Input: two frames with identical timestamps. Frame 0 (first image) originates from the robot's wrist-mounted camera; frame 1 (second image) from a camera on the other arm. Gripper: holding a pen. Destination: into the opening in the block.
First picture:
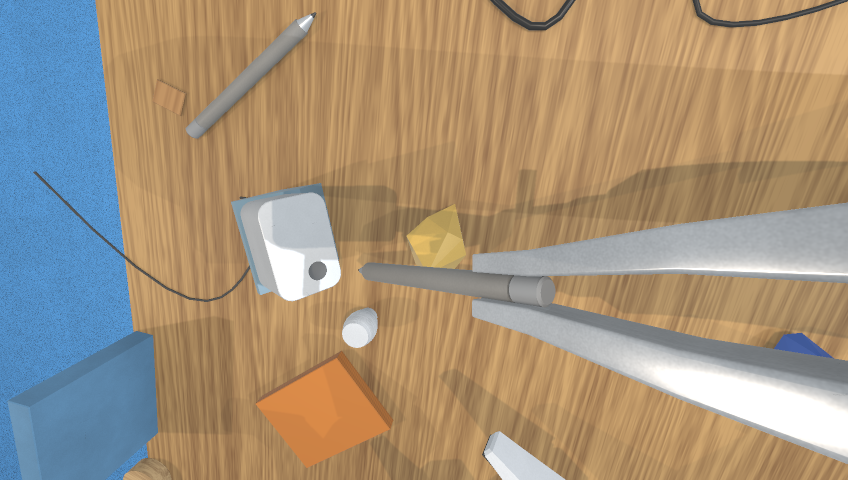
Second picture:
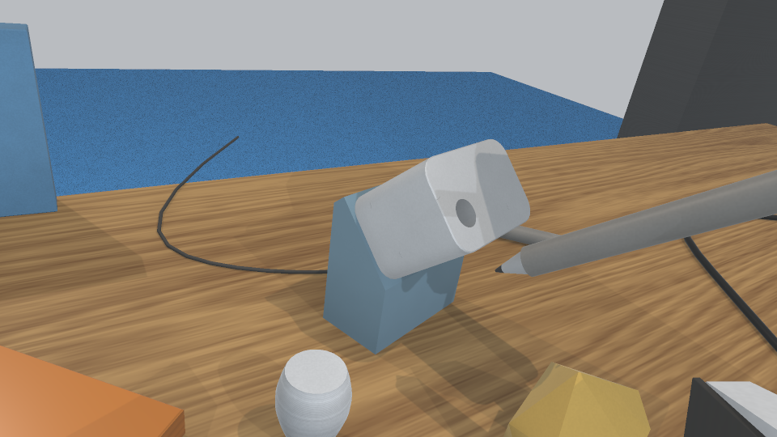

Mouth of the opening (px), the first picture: (317, 270)
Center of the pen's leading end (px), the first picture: (358, 270)
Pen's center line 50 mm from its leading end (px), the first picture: (406, 275)
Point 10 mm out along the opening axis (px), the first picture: (324, 273)
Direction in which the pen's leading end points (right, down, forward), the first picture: [-0.62, 0.01, 0.78]
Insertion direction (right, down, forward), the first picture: [-0.61, -0.08, 0.79]
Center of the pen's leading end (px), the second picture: (495, 270)
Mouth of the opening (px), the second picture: (466, 213)
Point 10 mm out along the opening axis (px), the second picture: (487, 204)
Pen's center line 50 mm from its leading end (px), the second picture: (640, 230)
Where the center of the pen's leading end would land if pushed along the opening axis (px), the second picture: (482, 274)
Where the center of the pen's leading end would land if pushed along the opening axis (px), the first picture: (354, 268)
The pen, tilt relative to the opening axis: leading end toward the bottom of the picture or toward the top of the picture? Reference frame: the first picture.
Down
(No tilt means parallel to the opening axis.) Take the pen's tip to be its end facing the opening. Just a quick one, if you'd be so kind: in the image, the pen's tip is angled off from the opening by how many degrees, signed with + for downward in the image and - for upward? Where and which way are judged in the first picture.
+5°
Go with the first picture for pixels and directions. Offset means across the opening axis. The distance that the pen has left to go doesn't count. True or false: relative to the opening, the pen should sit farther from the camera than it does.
False
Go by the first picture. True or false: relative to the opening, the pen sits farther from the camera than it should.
True
